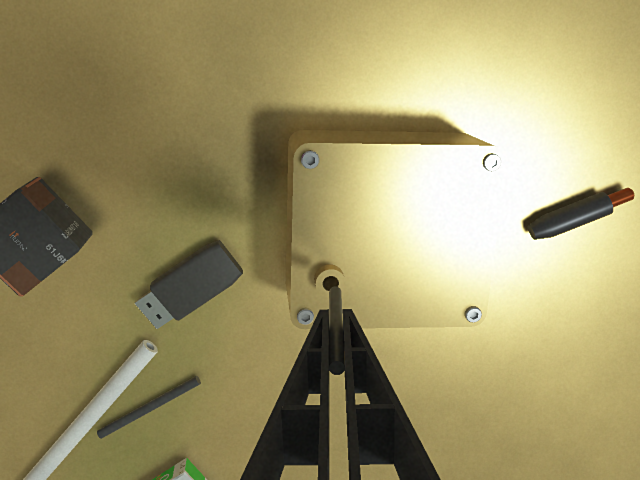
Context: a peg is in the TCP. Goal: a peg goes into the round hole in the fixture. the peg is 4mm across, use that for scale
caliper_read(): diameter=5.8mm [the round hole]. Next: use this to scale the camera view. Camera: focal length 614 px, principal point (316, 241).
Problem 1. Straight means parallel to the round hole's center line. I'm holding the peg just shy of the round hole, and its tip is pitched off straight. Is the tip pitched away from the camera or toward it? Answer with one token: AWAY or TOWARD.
AWAY
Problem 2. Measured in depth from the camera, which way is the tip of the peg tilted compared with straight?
Away from the camera
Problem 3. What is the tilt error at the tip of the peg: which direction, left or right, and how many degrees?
Right, 6.6°
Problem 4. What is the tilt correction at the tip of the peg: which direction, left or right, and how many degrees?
Left, 6.6°
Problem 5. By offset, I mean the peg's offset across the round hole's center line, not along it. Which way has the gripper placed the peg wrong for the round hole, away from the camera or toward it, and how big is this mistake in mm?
Toward the camera, 2.1 mm.
